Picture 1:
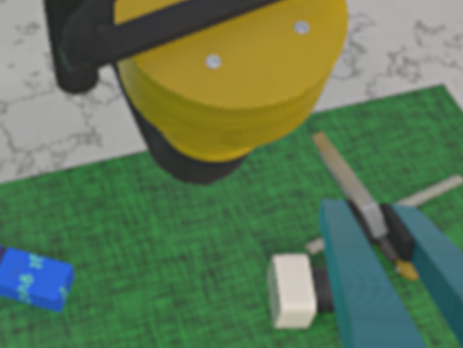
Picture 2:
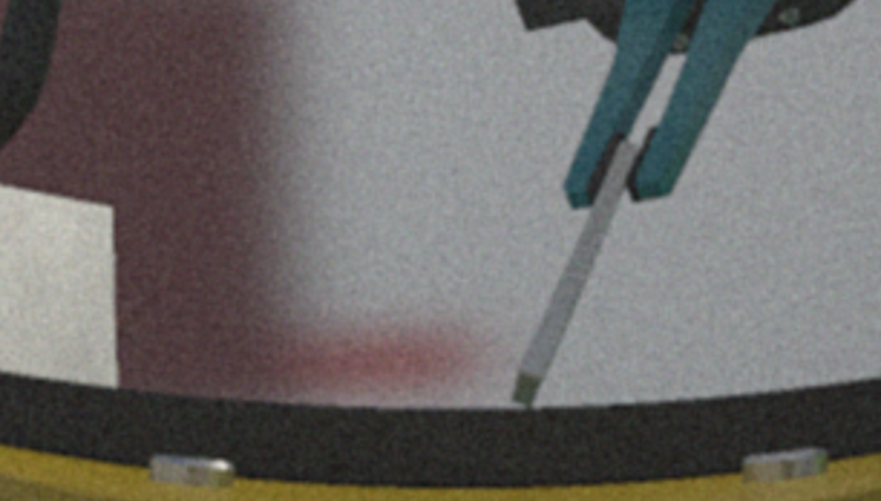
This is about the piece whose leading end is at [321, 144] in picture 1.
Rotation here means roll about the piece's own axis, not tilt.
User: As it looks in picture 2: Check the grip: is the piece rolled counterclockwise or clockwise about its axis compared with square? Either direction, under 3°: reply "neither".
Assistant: Clockwise
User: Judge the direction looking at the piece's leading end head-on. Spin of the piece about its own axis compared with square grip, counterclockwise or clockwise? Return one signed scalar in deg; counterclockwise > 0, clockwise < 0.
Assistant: -30.8
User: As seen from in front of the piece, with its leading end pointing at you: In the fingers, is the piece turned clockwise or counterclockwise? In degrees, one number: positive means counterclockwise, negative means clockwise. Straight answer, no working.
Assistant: -30.8
